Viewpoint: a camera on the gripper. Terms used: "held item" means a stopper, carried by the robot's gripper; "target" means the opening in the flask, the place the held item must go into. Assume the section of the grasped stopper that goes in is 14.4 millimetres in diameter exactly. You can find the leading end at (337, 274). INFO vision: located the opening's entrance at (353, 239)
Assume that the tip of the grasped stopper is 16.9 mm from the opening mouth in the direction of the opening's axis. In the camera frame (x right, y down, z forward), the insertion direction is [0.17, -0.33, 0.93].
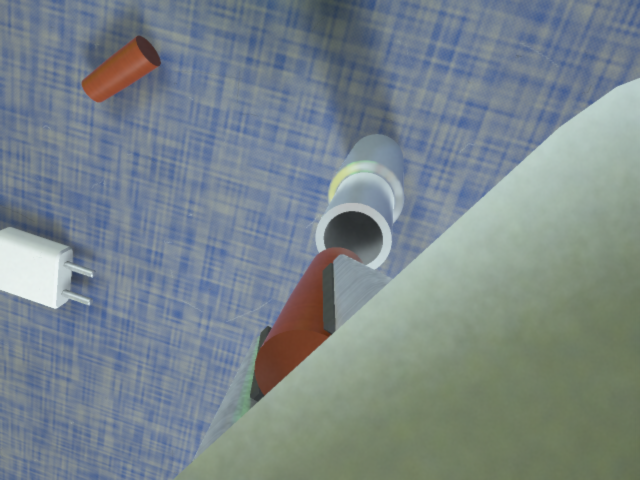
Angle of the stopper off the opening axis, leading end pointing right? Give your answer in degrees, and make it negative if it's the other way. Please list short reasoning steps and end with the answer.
Leading end at (337, 274)
20 mm back along its center line: (323, 319)
If it were straight, that would be at (323, 319)
The difference has a component of 0.0 px right
At about 5.6 px/mm, that's 0.0 / 5.6 = 0.0 mm
Its back end leans asin(0.0 / 20) = 0° that way
Answer: 0
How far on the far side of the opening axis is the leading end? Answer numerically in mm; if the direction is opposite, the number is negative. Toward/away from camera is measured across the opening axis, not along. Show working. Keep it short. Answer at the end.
Leading end at (337, 274), opening at (353, 239)
Gap along the axis ≈ 16.9 mm
Pushed straight in, it lands at (346, 247)
Its miss has a component of 9.0 px away from the camera
Scale that way ≈ 3.69 px/mm
Offset = 9.0 / 3.69 = 2.4 mm
Answer: +2.4
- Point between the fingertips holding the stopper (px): (318, 314)
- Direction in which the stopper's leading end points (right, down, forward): [0.17, -0.33, 0.93]
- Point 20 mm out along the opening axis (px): (343, 271)
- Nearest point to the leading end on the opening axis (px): (345, 265)
